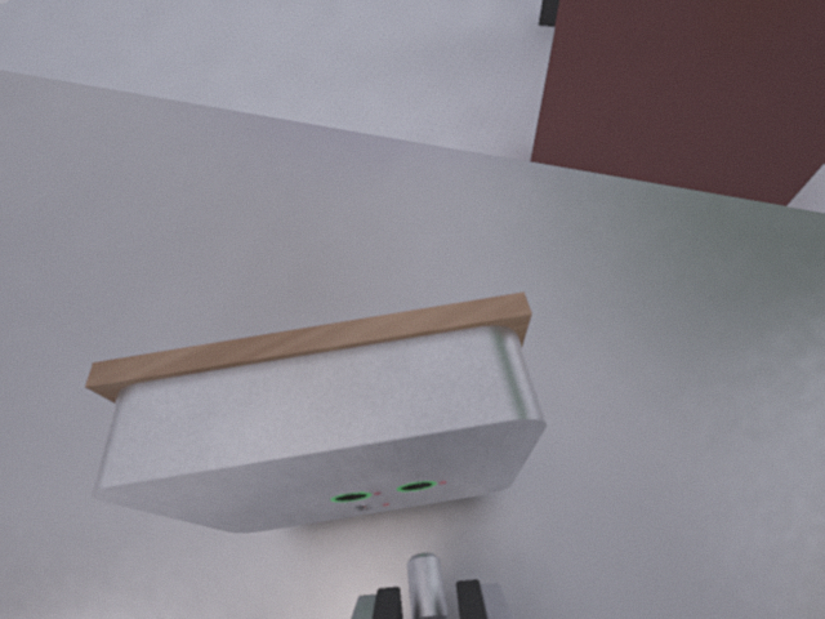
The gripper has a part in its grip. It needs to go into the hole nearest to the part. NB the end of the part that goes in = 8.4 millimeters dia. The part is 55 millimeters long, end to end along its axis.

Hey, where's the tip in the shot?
(422, 556)

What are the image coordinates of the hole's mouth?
(416, 486)

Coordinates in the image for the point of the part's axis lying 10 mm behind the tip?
(428, 604)

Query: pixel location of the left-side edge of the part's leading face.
(411, 557)

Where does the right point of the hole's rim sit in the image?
(432, 484)

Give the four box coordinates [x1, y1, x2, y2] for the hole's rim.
[400, 482, 432, 490]

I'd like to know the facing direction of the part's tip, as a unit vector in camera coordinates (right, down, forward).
[-0.10, -0.70, 0.70]

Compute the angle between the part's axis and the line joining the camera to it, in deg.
76°

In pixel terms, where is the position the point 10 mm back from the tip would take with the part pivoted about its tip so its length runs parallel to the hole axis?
(429, 605)

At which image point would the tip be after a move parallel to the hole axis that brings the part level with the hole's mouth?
(413, 486)

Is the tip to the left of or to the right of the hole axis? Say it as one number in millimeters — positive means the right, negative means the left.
-0.9

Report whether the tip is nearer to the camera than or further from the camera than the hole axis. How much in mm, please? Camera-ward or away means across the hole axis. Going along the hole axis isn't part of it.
nearer, 1.0 mm

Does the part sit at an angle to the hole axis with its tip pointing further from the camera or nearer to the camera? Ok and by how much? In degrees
further, 11°

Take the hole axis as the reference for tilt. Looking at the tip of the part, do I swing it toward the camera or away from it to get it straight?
Toward
